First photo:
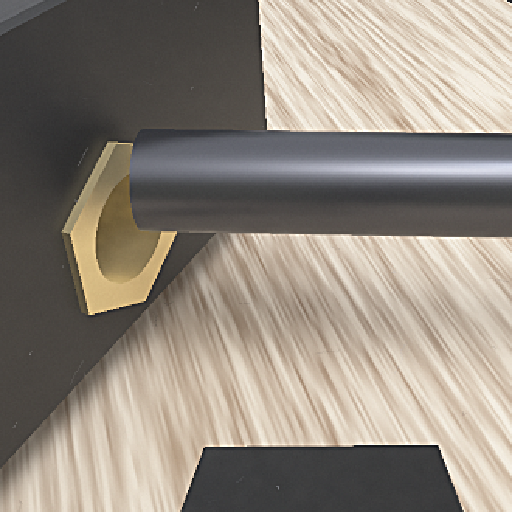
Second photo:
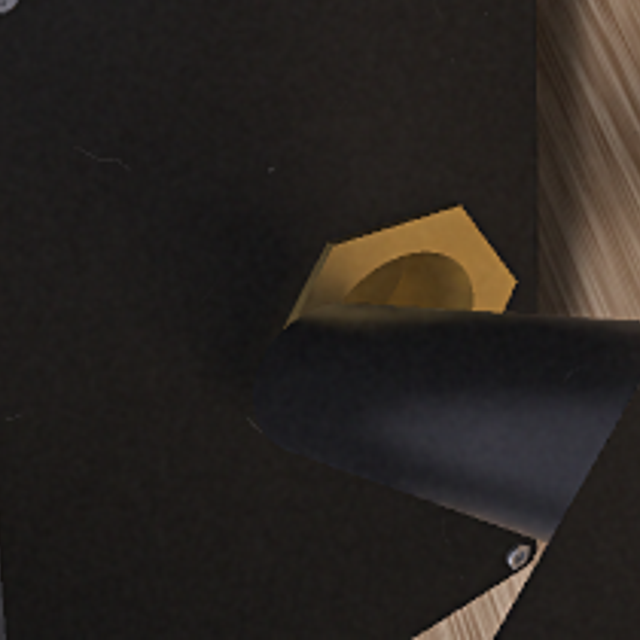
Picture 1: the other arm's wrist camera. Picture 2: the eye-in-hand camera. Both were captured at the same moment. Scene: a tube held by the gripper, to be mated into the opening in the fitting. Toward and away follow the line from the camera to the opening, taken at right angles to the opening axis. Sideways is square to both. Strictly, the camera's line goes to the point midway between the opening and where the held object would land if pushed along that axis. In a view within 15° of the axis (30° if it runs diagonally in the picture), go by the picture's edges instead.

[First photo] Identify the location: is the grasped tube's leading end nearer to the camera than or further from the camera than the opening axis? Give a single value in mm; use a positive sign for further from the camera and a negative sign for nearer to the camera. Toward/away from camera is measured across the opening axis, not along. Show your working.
The first photo: tip at (143, 180), opening at (131, 227)
The second photo: tip at (330, 376), opening at (402, 326)
Let g be the gap along the axis, d the offset away from the first photo's camera, and s the offset downward in the first photo
s ≈ -10.4 mm
In the first photo it looks -0.2 mm out along the axis: 0.85 g + 0.53 d + 0.02 s = -0.2
In the second photo it looks 11.1 mm across the axis (down is positive): -0.97 d - 0.26 s = 11.1
Solving: g = 5.4 mm, d = -8.7 mm
Answer: -8.7
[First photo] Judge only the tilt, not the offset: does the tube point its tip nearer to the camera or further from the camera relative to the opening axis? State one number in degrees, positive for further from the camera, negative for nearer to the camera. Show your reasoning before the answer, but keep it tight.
If it were straight, the tube would be seen about 58° from end-on
It's seen about 75° from end-on
Its tail end leans 75 - 58 = 17° further from the camera, so its tip points nearer to the camera
Answer: -17
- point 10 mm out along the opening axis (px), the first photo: (170, 237)
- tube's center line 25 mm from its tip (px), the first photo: (264, 182)
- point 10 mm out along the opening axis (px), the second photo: (430, 351)
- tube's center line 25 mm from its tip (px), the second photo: (397, 389)
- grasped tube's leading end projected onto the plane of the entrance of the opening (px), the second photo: (316, 361)
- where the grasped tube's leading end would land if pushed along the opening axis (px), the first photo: (121, 174)
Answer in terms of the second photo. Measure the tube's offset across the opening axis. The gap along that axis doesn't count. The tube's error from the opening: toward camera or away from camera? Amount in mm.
Toward camera, 7.2 mm.
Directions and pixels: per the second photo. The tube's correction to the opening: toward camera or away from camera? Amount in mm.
Away from camera, 7.2 mm.
